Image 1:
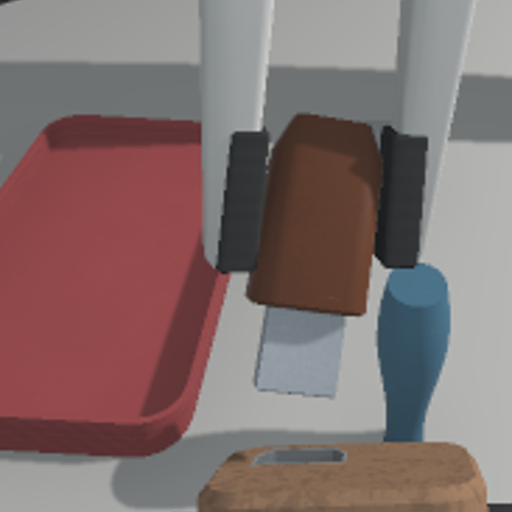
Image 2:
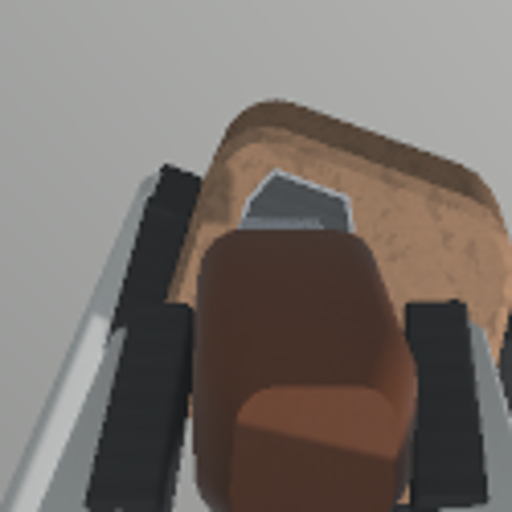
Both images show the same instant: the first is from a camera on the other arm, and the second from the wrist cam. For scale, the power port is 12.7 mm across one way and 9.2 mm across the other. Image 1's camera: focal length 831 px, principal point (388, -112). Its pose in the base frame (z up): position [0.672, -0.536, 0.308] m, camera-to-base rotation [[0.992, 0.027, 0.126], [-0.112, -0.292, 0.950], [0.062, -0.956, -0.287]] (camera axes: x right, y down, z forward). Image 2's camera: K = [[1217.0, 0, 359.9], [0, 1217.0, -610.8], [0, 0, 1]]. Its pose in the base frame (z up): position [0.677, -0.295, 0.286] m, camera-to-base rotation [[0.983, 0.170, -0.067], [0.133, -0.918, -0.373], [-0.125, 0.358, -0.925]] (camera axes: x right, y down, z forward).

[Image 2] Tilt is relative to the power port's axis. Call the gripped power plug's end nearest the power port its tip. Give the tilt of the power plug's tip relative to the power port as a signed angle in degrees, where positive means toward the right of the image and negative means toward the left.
-9°
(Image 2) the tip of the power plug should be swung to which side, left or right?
right
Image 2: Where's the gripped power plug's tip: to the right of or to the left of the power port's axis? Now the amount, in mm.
1.6 mm left
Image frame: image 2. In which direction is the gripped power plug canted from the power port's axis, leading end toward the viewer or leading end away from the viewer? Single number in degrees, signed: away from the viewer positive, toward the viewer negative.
0
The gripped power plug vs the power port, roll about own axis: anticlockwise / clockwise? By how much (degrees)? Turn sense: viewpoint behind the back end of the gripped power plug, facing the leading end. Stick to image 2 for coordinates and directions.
14° anticlockwise
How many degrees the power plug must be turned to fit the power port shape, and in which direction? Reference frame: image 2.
14° clockwise
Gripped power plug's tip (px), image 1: (291, 389)
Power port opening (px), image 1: (301, 455)
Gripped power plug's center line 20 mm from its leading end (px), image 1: (313, 248)
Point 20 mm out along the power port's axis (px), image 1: (303, 307)
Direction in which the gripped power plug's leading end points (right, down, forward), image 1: [-0.12, 0.91, -0.40]
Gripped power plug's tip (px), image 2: (277, 261)
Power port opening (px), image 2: (298, 229)
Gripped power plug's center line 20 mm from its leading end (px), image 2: (293, 344)
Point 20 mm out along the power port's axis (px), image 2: (287, 293)
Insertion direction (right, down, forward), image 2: [0.01, 0.33, 0.95]
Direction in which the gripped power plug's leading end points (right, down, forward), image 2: [-0.14, 0.29, 0.95]
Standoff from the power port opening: 8.8 mm
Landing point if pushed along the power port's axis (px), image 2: (283, 235)
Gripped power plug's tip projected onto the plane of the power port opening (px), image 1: (290, 458)
